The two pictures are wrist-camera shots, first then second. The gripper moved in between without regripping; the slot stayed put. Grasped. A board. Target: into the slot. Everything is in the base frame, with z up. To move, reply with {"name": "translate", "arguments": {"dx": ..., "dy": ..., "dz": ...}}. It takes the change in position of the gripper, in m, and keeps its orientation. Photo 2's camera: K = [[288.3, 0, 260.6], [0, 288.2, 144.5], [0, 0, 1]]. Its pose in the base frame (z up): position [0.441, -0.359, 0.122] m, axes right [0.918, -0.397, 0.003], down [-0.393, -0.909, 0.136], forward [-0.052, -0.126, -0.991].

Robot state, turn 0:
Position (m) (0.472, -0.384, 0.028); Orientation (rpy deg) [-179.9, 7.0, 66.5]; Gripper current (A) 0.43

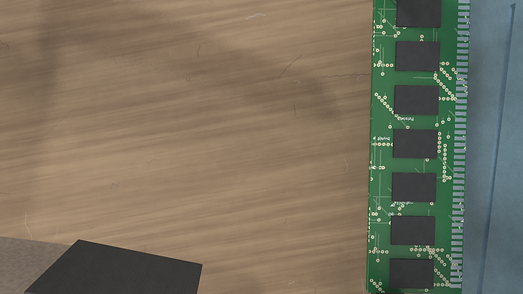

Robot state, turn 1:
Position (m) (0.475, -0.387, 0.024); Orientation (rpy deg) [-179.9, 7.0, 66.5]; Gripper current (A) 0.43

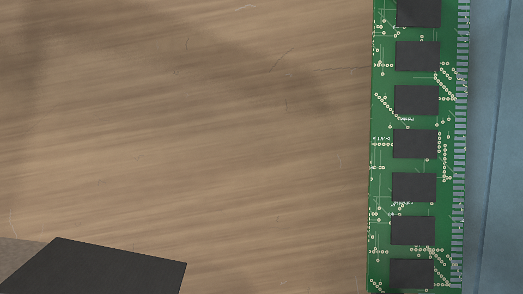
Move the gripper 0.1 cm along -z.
{"name": "translate", "arguments": {"dx": 0.000, "dy": 0.000, "dz": -0.001}}

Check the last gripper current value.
0.43 A
